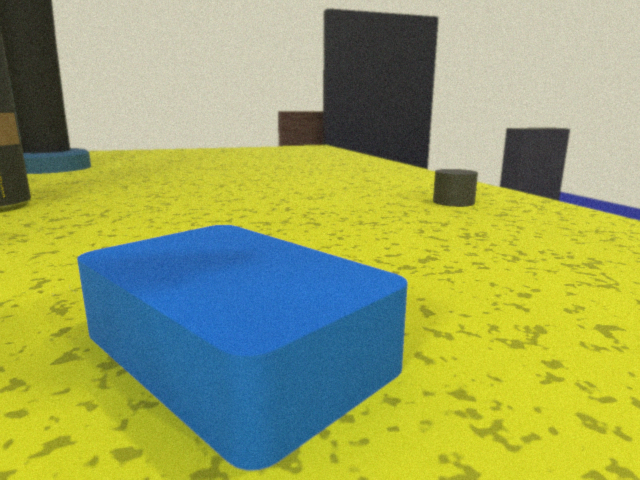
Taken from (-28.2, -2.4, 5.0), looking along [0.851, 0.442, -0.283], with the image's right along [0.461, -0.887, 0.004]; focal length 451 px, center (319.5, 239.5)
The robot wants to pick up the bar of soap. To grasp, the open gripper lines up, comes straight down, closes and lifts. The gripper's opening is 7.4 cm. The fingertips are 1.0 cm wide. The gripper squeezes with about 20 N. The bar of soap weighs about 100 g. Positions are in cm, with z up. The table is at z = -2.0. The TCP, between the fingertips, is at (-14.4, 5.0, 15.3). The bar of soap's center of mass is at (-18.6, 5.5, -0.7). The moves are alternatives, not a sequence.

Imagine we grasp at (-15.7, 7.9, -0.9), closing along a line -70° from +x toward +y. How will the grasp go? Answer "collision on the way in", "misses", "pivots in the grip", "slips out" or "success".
slips out

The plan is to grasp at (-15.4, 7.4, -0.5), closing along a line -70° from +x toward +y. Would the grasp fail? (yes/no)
yes

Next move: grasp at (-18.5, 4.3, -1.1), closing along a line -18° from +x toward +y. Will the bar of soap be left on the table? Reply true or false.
false

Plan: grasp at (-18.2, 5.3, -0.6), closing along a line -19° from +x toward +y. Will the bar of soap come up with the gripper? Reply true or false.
true

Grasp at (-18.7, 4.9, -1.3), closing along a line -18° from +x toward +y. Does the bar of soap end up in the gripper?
Yes.

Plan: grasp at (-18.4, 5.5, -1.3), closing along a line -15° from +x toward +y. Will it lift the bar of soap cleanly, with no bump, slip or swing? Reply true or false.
true

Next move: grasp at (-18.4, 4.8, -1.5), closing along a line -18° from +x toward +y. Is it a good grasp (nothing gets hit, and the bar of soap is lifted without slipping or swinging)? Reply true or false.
true

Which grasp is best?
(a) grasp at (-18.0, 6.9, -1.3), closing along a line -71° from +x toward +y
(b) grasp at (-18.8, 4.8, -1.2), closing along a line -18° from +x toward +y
(b)
